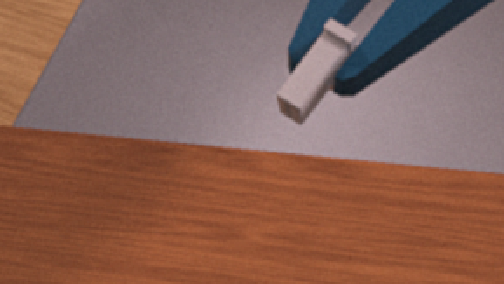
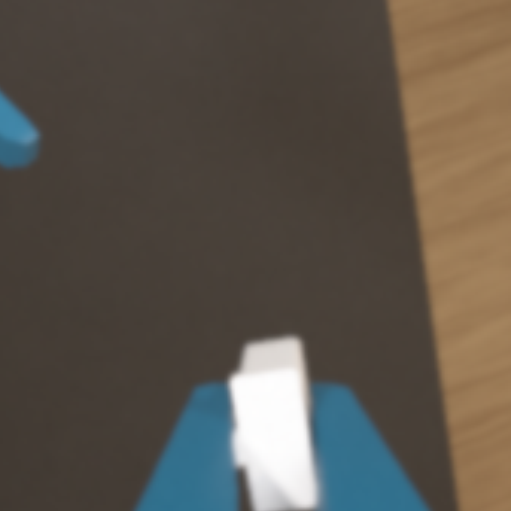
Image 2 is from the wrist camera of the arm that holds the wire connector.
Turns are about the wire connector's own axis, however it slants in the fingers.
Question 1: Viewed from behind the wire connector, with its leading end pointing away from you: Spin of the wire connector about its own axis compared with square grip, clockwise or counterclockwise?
counterclockwise

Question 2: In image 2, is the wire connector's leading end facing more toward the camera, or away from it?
away

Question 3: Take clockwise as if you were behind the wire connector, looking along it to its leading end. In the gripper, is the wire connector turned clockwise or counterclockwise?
counterclockwise
